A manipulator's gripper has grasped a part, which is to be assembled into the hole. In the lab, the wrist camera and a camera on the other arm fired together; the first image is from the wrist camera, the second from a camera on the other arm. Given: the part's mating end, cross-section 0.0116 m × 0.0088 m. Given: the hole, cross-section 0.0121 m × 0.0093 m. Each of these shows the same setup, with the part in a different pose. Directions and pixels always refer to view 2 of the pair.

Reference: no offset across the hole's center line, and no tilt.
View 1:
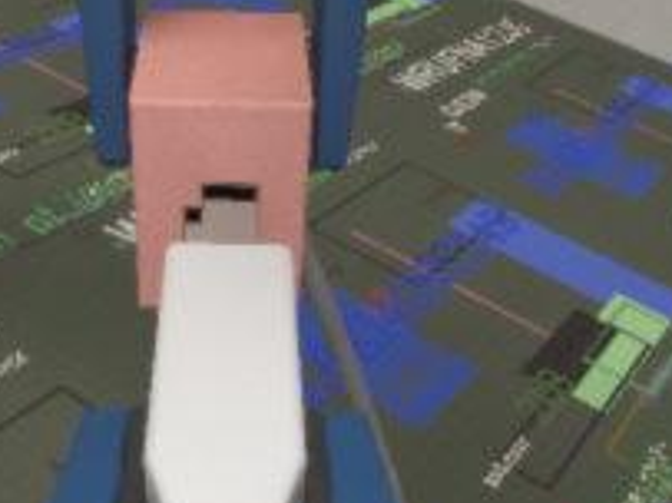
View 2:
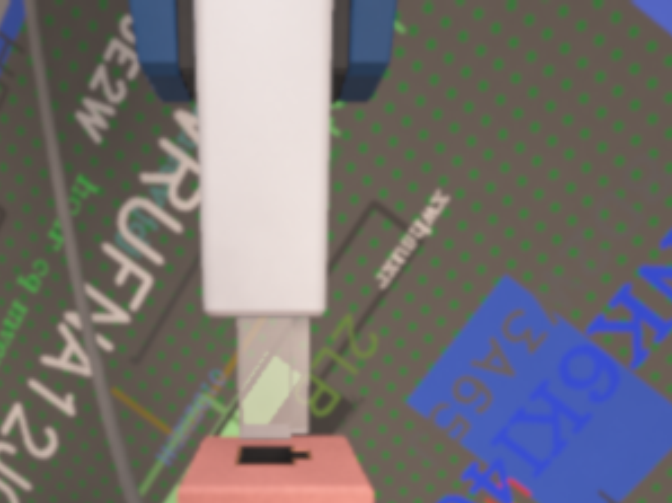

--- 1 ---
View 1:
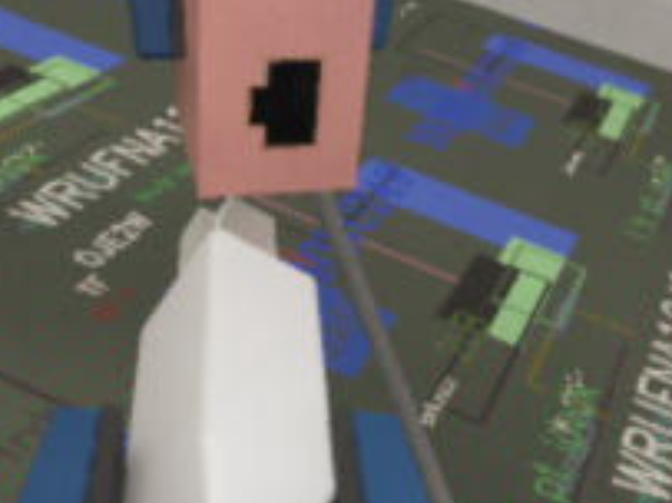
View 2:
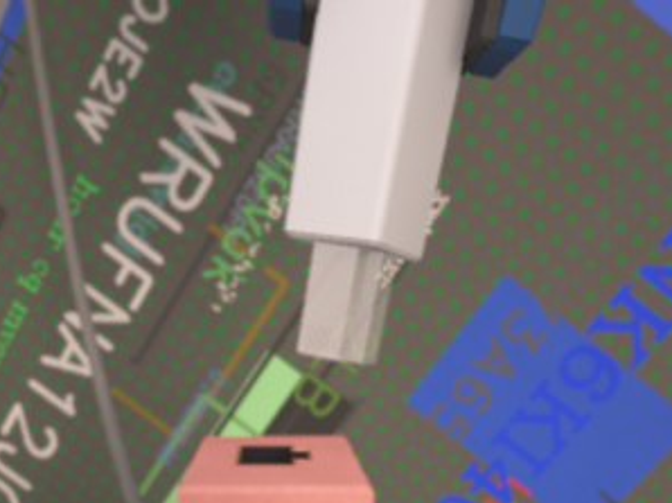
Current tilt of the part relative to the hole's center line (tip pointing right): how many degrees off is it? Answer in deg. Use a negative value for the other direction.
-9
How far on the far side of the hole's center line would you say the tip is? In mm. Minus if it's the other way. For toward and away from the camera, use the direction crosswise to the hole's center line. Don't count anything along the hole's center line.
13
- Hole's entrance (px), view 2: (266, 454)

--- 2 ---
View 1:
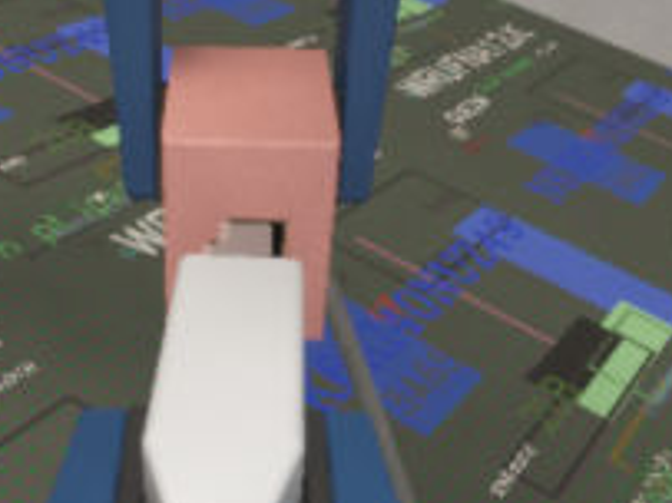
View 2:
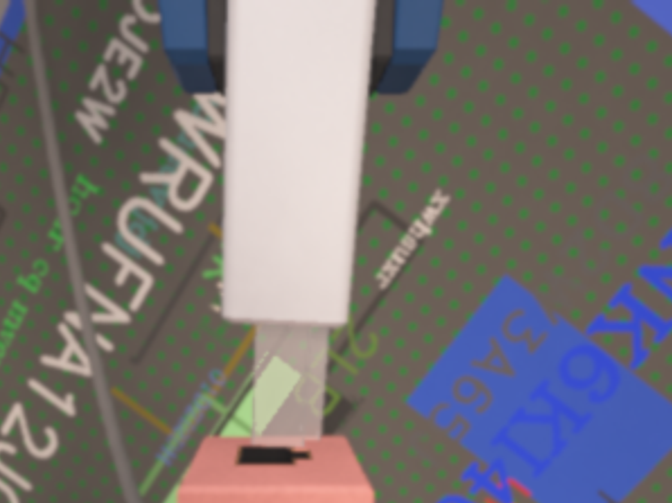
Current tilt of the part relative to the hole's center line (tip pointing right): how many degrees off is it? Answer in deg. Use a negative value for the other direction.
-3
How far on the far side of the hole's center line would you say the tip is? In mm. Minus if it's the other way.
-2
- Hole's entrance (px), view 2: (266, 454)

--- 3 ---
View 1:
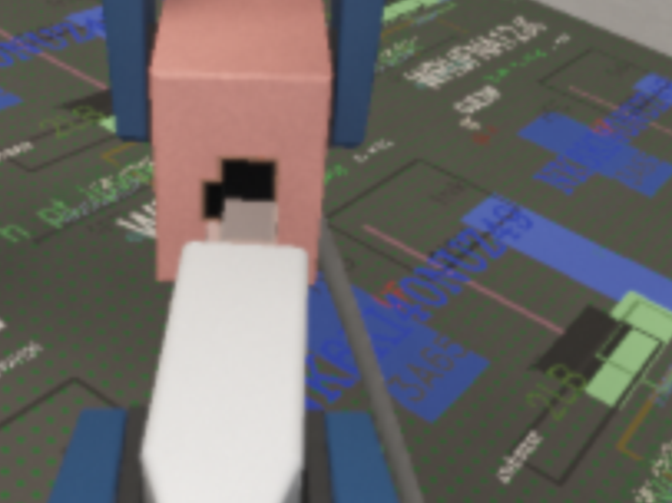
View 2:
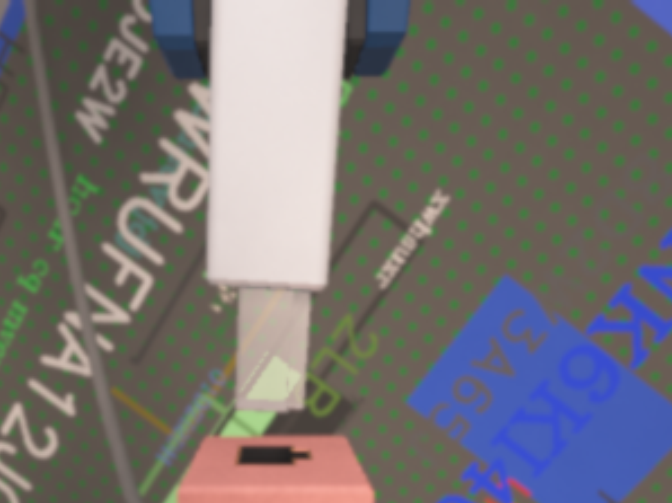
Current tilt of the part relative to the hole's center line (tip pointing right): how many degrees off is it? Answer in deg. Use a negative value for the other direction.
-3
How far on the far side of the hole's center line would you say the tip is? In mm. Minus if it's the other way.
2
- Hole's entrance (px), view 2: (266, 454)

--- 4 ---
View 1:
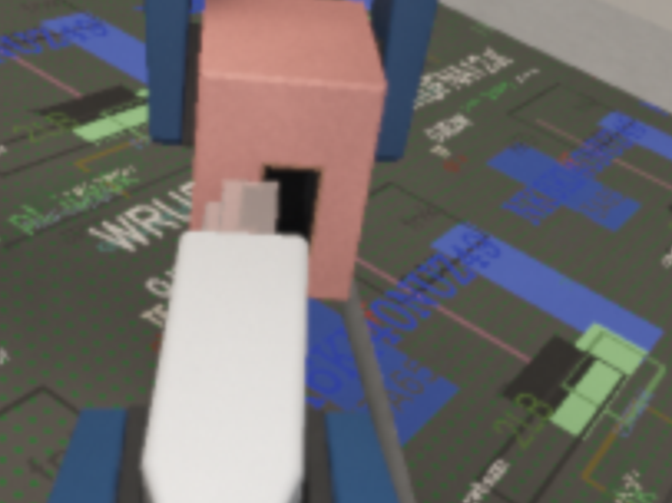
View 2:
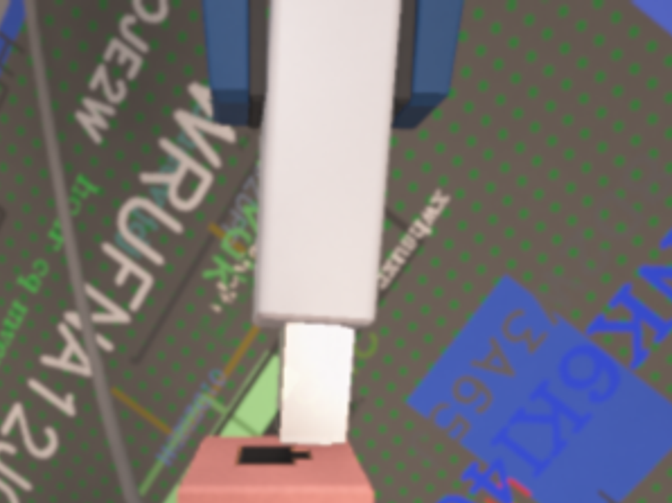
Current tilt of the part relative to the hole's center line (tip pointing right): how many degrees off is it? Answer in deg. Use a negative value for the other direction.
-3
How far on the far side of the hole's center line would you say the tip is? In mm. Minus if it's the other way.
1
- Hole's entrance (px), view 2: (266, 454)

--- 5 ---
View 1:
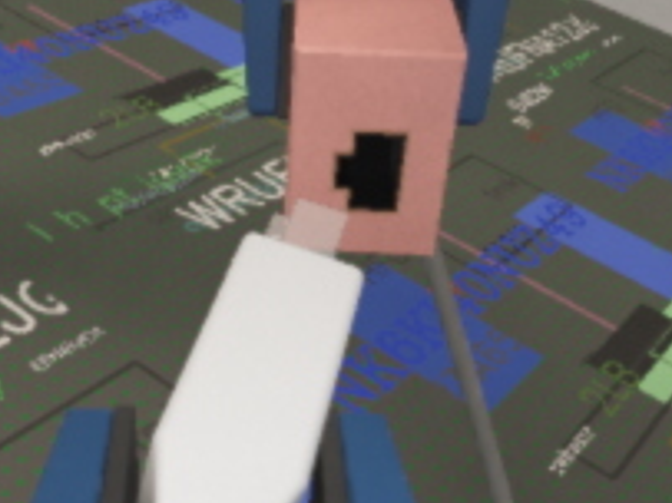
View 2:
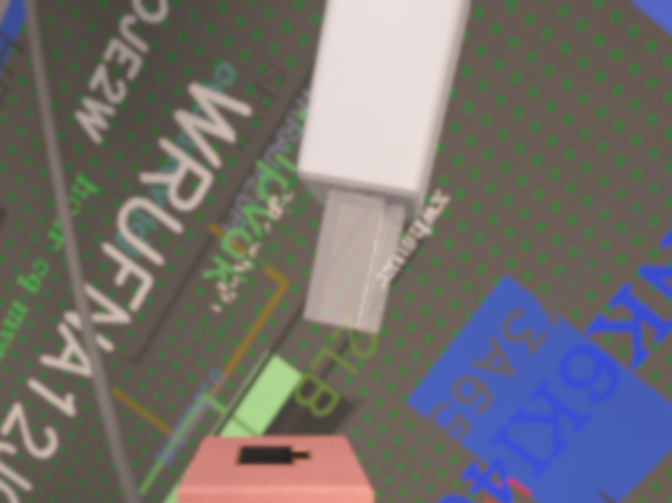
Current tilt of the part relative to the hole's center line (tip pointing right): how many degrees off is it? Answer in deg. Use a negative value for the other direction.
-11
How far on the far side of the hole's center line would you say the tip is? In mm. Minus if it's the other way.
2
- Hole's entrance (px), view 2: (266, 454)
